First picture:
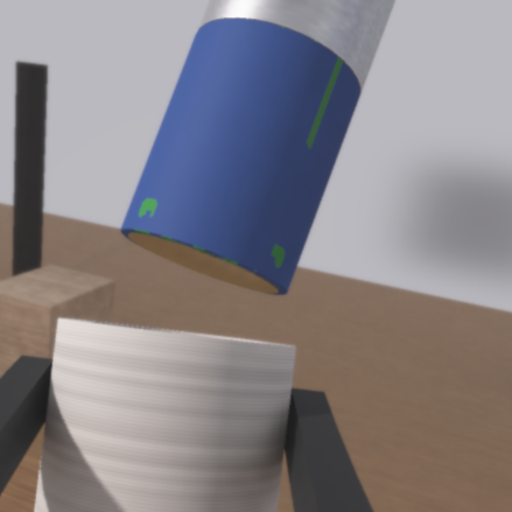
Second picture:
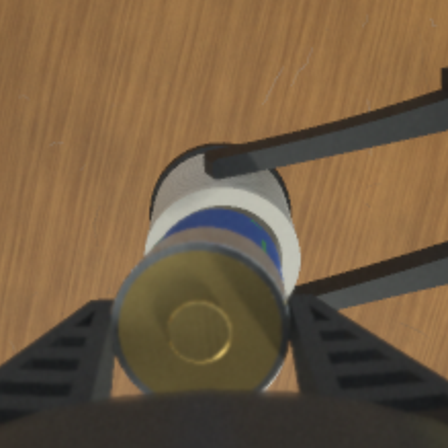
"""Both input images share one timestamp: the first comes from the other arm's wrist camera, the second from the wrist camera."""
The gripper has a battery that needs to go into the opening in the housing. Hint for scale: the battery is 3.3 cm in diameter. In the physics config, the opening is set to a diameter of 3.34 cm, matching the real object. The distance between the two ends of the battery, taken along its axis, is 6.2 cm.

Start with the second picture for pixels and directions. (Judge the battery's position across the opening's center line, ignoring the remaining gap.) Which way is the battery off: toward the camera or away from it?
Toward the camera, 3 mm.
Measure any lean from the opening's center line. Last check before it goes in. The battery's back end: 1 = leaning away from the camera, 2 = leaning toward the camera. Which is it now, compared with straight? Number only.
2
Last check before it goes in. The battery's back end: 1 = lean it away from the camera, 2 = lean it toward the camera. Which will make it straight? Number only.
1
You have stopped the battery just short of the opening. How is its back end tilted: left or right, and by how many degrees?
Left, 3°
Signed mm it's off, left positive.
1 mm
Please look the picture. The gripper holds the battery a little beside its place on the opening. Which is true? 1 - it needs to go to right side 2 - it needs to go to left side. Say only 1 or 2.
1
